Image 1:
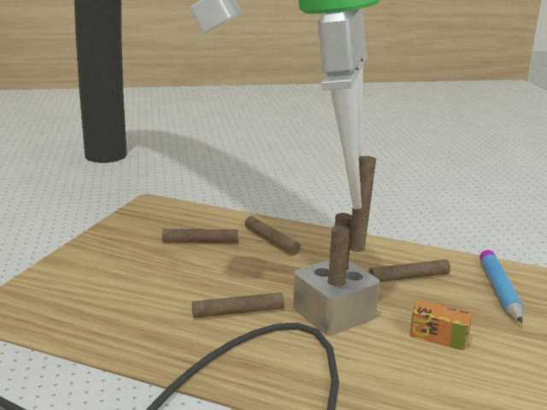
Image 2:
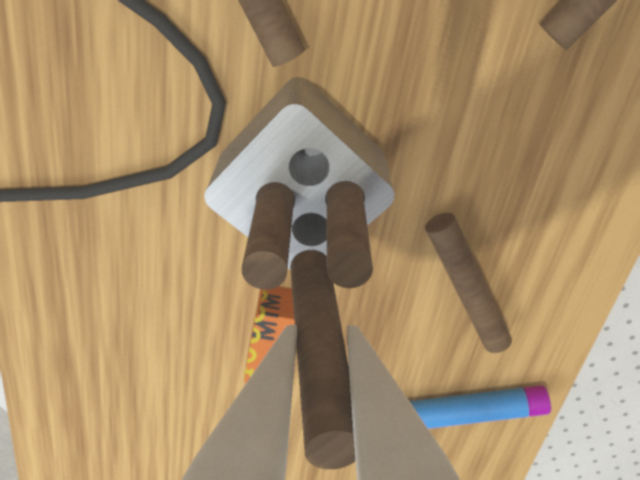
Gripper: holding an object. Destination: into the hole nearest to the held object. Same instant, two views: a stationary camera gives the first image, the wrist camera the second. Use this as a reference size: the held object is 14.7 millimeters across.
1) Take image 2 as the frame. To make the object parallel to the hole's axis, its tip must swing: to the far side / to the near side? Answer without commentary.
Far side
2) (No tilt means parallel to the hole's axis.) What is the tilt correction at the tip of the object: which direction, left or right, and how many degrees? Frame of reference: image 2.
Right, 5°
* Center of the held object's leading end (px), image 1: (356, 248)
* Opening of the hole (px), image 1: (354, 276)
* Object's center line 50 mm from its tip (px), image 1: (363, 193)
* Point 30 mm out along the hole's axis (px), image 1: (356, 245)
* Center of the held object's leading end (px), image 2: (310, 266)
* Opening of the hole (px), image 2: (311, 229)
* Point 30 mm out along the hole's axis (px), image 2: (309, 271)
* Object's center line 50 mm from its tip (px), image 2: (322, 364)
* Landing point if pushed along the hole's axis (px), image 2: (311, 229)
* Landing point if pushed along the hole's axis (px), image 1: (354, 276)
